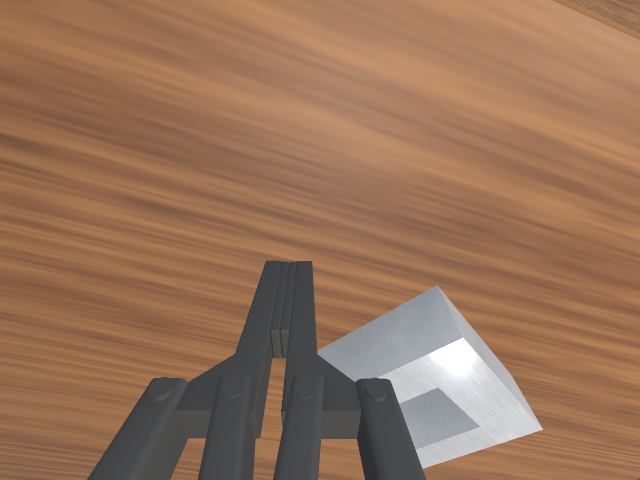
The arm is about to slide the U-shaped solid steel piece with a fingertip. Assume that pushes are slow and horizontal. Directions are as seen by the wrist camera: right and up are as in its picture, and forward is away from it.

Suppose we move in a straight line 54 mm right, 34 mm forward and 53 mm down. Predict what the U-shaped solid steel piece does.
It slides along with almost no turn.

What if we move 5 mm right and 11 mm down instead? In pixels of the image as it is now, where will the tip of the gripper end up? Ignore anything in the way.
[304, 305]

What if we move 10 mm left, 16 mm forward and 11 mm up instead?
[270, 242]
